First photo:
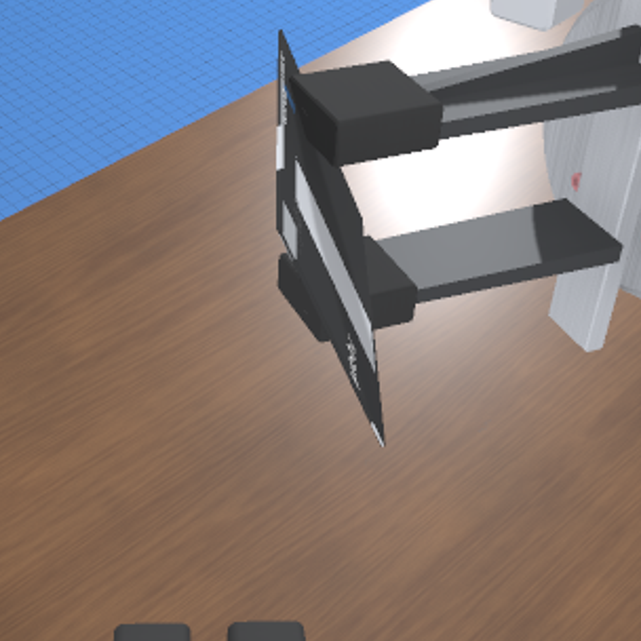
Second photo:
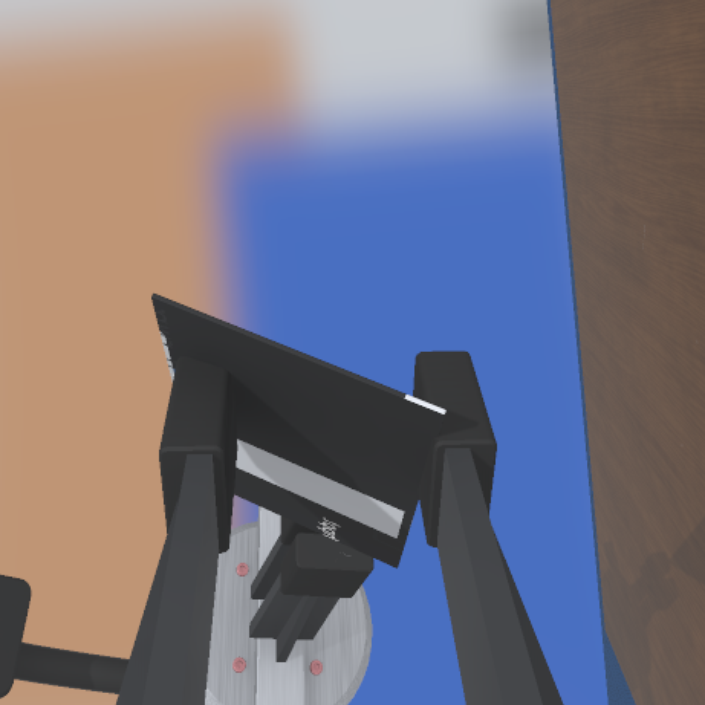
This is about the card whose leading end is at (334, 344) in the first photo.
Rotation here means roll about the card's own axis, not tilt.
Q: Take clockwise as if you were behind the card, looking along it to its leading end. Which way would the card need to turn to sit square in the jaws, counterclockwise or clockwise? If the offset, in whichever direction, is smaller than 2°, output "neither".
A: Counterclockwise
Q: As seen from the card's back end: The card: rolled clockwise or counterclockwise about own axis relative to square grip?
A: Clockwise
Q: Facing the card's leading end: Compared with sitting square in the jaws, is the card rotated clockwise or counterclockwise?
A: Counterclockwise
